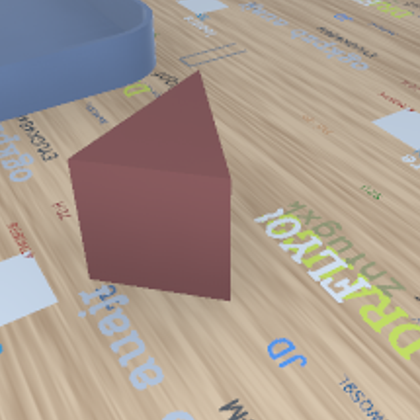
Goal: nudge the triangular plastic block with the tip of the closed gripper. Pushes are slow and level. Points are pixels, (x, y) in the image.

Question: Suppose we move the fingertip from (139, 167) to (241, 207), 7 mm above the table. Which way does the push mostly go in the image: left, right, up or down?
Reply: right

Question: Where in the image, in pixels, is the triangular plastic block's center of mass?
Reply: (171, 192)

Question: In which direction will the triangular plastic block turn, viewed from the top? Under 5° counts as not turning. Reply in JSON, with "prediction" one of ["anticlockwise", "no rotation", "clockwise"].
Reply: {"prediction": "clockwise"}
